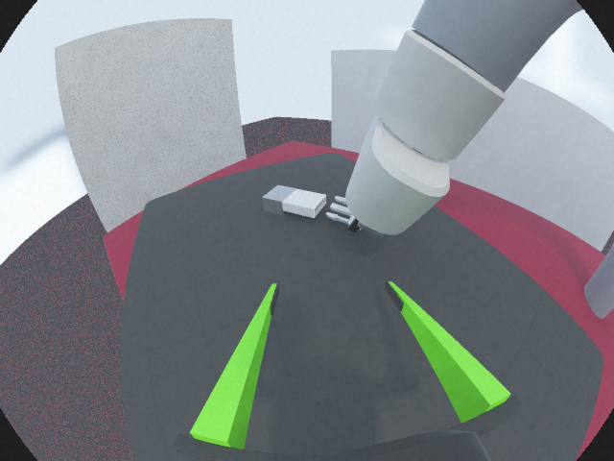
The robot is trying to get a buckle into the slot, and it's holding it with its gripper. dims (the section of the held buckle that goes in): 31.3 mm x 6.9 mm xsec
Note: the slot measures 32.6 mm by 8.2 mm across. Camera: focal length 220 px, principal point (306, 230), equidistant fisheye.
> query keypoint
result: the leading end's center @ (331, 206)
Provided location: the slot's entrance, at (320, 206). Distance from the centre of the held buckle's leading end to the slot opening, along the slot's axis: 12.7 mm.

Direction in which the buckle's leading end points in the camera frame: [-0.83, -0.32, 0.45]

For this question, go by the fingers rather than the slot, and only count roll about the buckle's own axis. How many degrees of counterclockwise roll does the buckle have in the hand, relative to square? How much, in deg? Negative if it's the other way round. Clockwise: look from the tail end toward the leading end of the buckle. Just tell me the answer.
+7

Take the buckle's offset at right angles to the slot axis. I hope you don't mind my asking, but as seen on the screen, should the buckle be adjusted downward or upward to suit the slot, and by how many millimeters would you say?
Downward, 2.8 mm

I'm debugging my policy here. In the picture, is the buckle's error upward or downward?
Upward

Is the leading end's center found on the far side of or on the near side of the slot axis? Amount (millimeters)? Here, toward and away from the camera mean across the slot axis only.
Hard to tell from this view: somewhere between 2.0 mm to the near side and 13.0 mm to the far side. I'd look again from closer, or from another side.
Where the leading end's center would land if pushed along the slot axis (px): (321, 204)

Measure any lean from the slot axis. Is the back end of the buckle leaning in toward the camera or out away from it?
toward

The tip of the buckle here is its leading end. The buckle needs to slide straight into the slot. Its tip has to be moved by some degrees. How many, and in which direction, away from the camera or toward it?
6 degrees, toward the camera.
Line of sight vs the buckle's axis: 67°

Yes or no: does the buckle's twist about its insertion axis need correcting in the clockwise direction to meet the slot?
Yes

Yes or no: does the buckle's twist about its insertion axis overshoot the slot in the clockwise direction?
No
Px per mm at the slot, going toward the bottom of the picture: 0.8
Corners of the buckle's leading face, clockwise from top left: (335, 195), (336, 199), (326, 217), (325, 214)
